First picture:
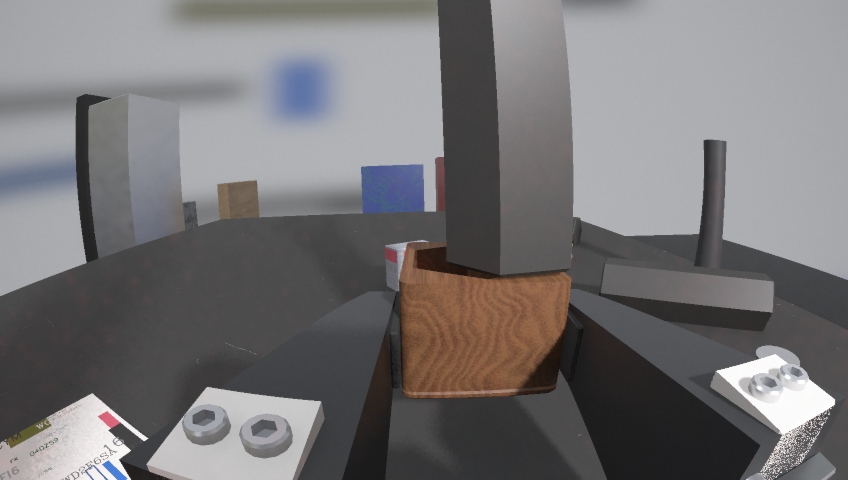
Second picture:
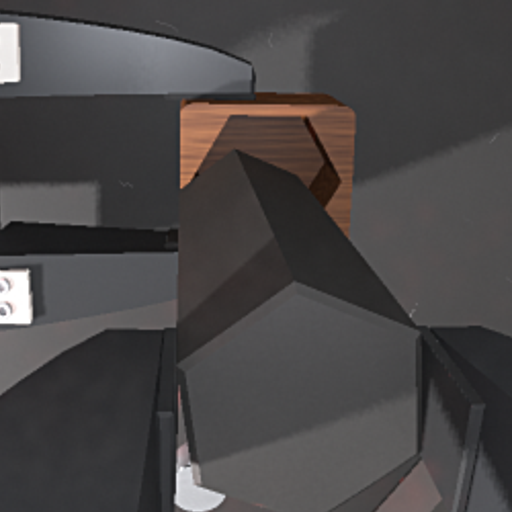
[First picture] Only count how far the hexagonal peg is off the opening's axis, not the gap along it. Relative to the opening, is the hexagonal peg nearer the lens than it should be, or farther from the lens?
Nearer
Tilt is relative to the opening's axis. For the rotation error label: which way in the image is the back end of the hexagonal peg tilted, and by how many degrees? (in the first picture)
Left, 2°
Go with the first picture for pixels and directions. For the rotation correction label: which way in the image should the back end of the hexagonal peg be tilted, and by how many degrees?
Right, 2°
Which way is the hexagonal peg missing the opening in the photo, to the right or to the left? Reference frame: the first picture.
It's missing it to the right.
